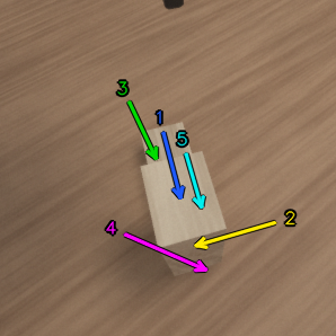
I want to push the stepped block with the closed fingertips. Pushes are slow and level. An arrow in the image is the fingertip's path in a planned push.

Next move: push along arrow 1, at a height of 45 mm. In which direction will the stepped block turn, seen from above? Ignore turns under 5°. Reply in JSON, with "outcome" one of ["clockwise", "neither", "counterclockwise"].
{"outcome": "neither"}

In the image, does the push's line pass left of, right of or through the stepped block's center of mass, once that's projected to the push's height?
Through it

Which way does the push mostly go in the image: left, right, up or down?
down

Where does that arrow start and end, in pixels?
From (163, 133) to (180, 197)
